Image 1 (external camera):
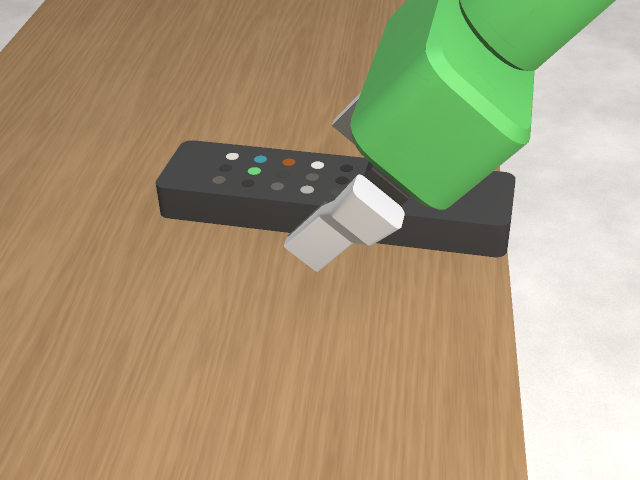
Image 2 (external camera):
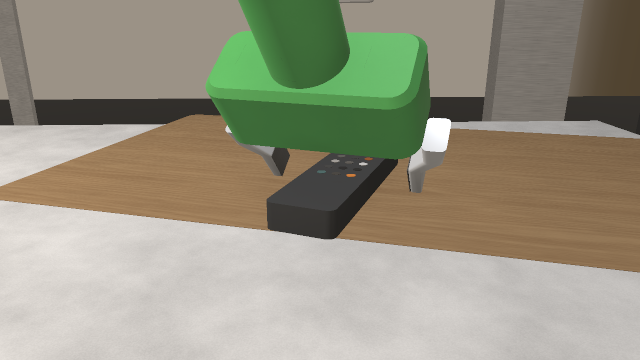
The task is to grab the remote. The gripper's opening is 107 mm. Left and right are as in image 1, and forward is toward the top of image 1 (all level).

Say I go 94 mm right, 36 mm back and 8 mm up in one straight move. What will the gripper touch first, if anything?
Nothing
